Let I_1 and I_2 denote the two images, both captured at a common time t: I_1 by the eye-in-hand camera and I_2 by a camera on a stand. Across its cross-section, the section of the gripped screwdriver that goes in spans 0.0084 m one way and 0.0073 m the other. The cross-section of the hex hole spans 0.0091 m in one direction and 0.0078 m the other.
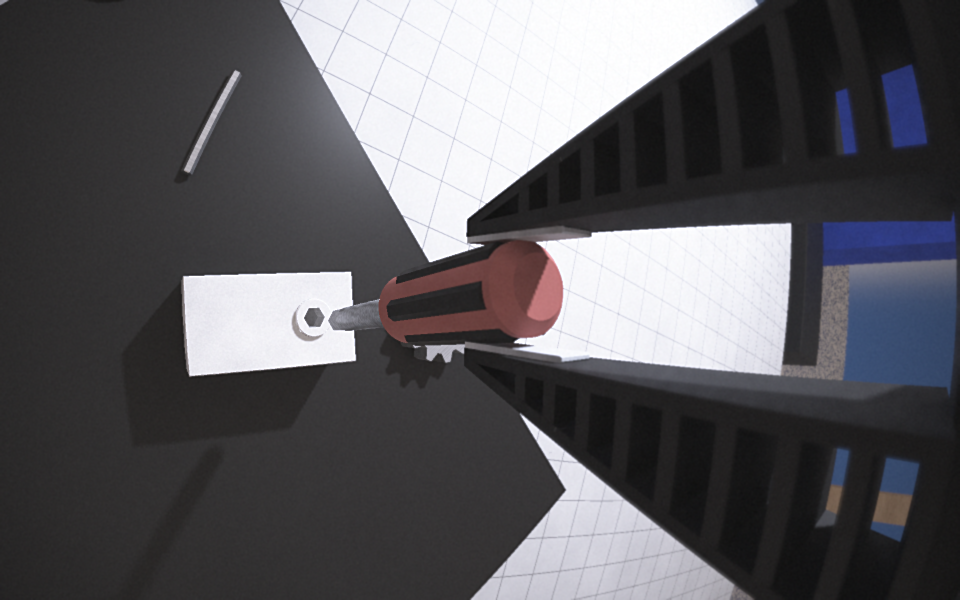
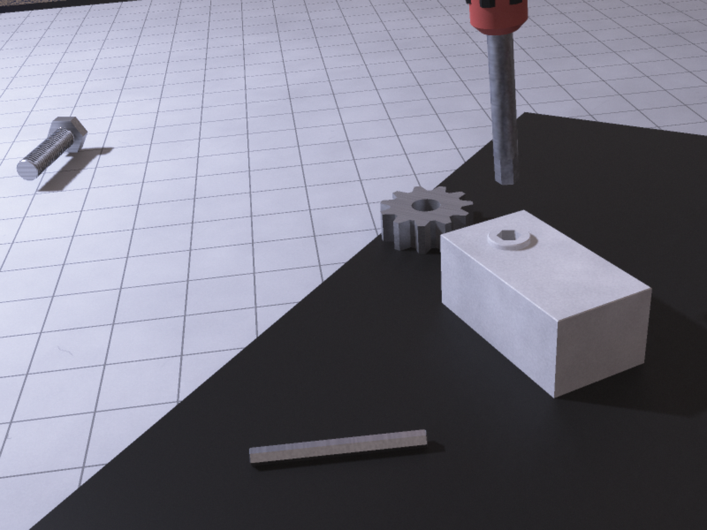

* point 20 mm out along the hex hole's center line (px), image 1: [330, 318]
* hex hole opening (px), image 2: [509, 235]
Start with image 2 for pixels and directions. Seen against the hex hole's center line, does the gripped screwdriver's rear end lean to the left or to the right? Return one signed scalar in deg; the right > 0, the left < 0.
-3
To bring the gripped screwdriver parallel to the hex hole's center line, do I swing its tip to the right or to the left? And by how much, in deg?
left, 3°
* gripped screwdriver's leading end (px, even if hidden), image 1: [338, 320]
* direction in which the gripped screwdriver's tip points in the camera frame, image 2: [0.13, 0.85, 0.51]
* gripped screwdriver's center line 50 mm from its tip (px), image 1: [397, 310]
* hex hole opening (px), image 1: [314, 317]
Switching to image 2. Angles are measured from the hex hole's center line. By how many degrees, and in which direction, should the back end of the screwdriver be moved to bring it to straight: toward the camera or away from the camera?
3°, away from the camera
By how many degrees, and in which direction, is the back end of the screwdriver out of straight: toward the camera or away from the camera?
3°, toward the camera
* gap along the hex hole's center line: 20 mm
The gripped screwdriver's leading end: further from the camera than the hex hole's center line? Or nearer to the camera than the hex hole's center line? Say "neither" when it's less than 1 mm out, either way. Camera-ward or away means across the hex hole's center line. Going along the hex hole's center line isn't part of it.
further
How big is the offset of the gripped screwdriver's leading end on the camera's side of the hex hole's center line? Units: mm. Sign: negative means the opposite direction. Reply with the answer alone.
-3
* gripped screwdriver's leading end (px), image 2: [507, 180]
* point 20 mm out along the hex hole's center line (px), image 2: [510, 184]
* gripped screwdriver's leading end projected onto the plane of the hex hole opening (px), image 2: [506, 231]
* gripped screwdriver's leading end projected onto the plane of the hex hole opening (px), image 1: [321, 319]
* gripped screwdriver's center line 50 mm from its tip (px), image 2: [500, 42]
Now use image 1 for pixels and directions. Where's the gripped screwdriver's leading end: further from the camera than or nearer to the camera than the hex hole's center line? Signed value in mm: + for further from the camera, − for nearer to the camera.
3
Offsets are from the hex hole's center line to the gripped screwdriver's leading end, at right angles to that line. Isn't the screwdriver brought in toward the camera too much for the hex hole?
No
